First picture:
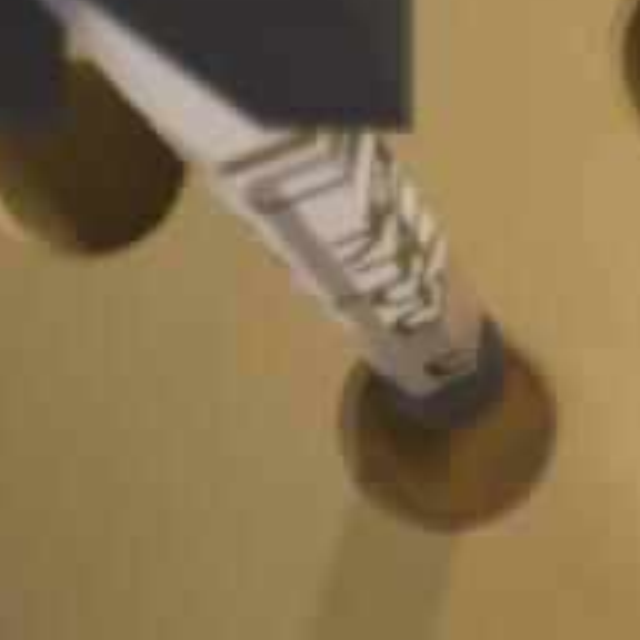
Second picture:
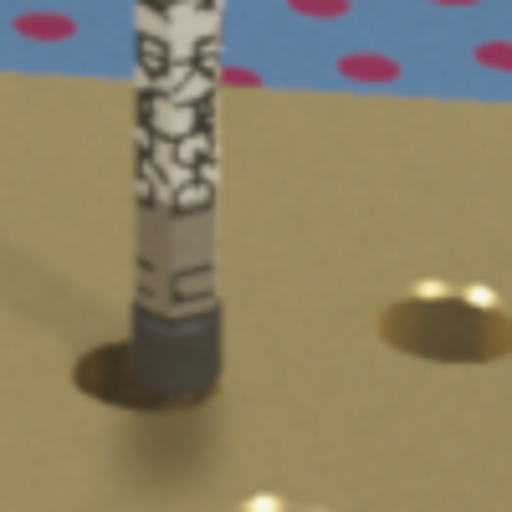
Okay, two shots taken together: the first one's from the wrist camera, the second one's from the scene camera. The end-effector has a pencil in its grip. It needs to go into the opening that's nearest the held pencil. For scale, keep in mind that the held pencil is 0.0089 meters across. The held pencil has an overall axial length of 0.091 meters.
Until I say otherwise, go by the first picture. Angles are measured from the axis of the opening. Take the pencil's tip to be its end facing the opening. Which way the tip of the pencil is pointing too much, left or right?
It points too much to the left.

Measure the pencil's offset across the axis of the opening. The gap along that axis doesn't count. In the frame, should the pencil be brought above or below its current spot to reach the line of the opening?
Below

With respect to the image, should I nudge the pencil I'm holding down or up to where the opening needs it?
down

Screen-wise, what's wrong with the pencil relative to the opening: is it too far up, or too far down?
It's too far up on the screen.
